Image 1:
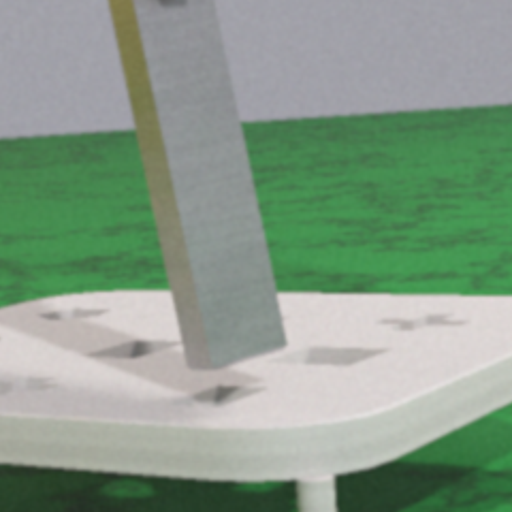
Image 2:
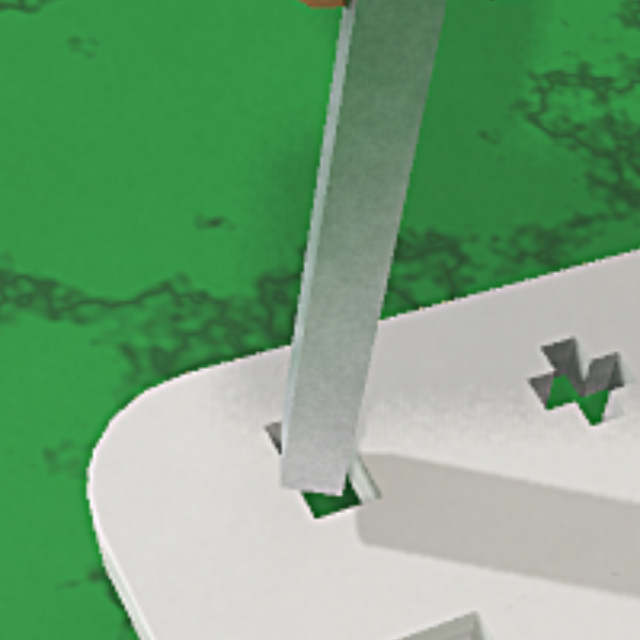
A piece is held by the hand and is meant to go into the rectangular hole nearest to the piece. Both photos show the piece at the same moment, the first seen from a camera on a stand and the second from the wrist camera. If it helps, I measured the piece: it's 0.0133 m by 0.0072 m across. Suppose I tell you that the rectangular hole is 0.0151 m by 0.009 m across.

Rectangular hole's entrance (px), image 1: (218, 396)
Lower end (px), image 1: (238, 360)
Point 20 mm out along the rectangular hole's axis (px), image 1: (209, 260)
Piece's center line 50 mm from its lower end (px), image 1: (166, 24)
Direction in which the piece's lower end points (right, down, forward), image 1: [0.21, 0.98, 0.06]
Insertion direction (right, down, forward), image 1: [0.07, 0.99, 0.10]
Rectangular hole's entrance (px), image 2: (323, 461)
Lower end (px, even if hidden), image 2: (311, 453)
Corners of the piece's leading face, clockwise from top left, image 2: (287, 413), (337, 421), (336, 494), (283, 487)
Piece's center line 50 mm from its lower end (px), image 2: (381, 62)
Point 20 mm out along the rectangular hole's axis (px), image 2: (327, 347)
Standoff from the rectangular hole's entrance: 5.1 mm
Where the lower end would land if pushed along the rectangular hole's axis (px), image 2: (310, 480)
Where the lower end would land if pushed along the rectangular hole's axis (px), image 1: (240, 394)
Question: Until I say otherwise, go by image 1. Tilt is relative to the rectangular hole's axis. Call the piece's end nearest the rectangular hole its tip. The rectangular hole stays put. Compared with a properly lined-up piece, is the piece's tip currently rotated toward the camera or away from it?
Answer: The tip is rotated 1.8° toward the camera.
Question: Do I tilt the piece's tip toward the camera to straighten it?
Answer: No.
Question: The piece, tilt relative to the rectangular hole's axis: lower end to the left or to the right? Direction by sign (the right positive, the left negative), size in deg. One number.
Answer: 8.3
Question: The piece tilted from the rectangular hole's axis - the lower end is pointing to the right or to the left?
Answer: Right
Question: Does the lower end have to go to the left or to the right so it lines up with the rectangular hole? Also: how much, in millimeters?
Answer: Left, 3.3 mm
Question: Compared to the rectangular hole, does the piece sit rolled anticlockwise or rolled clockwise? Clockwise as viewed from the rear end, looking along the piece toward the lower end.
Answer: Clockwise
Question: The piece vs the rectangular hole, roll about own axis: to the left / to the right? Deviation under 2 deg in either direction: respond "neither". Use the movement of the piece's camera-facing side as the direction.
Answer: Left
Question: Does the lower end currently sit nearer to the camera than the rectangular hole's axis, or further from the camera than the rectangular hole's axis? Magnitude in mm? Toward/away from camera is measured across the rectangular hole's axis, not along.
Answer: Further, 0.4 mm
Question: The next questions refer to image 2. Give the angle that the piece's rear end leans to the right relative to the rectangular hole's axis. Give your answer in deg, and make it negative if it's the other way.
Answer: 5.9
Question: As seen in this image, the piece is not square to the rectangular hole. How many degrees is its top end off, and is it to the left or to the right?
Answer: 5.9 degrees, to the right
